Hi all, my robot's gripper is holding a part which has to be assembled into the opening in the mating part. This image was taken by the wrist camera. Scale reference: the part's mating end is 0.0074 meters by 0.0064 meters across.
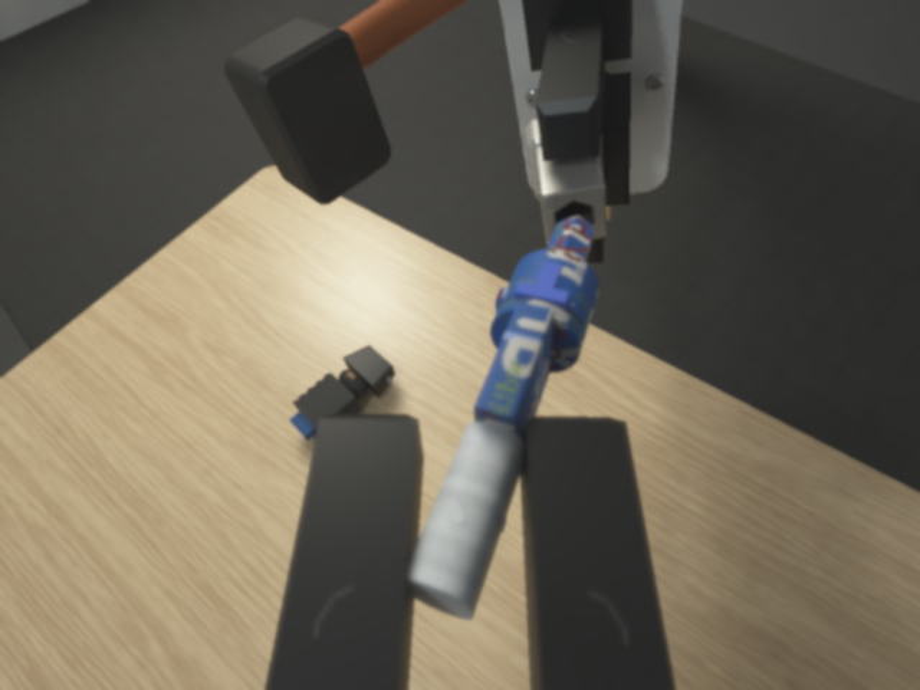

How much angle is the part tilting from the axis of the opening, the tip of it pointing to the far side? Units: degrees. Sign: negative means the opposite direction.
6
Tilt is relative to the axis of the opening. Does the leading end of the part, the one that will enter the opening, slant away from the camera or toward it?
away
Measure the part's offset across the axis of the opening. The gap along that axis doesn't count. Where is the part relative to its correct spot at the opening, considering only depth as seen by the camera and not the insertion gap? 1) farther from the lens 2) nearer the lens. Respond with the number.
2
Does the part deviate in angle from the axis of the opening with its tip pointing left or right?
Right
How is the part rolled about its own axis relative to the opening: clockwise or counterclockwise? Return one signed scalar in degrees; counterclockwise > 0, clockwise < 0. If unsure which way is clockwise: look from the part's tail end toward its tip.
-9
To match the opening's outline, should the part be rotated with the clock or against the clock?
against
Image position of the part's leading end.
(577, 226)
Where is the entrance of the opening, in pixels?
(574, 218)
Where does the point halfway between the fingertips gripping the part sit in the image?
(471, 429)
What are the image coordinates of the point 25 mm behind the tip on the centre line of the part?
(538, 329)
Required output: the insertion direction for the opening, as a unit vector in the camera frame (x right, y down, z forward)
[0.02, -0.80, 0.60]
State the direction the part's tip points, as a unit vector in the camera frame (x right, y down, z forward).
[0.35, -0.75, 0.56]
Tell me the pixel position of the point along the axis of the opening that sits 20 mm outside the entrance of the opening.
(586, 294)
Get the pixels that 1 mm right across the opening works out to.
5.3
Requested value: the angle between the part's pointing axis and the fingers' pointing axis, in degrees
20
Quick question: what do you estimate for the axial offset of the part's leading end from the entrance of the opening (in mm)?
8.9
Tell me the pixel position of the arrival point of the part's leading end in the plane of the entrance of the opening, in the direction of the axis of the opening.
(572, 194)
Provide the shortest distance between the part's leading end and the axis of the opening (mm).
5.8
